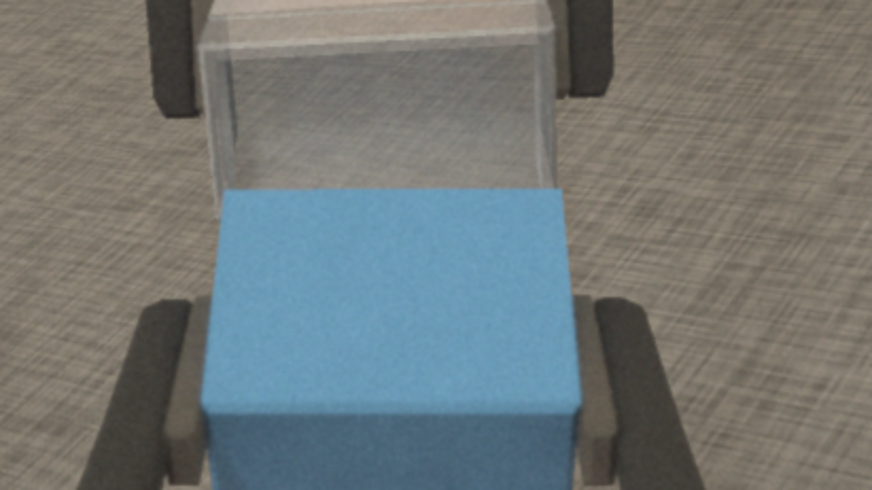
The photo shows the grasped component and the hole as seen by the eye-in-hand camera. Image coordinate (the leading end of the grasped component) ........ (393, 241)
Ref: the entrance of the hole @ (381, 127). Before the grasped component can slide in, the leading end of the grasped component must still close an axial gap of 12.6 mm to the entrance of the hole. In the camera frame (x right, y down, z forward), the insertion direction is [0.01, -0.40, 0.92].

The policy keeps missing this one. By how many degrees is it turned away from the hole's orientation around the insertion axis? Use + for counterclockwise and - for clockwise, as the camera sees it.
-3°

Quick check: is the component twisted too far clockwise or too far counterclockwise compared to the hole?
clockwise

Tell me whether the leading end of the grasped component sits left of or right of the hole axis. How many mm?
1 mm right

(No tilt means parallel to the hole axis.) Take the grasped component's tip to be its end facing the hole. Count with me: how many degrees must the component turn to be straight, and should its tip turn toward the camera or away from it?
21 degrees, away from the camera.

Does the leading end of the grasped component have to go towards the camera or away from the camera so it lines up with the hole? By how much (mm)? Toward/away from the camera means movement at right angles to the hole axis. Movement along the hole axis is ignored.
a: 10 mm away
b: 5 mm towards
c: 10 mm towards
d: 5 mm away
b

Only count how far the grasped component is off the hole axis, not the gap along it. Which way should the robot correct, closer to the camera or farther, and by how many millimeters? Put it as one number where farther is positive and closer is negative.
-5 mm
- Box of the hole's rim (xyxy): [215, 44, 541, 206]
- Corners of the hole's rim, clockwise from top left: (215, 60), (538, 44), (541, 191), (229, 206)
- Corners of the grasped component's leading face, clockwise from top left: (232, 190), (553, 189), (546, 289), (241, 290)
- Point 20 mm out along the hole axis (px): (378, 216)
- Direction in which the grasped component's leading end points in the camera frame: [0.01, -0.71, 0.71]
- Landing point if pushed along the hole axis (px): (393, 183)
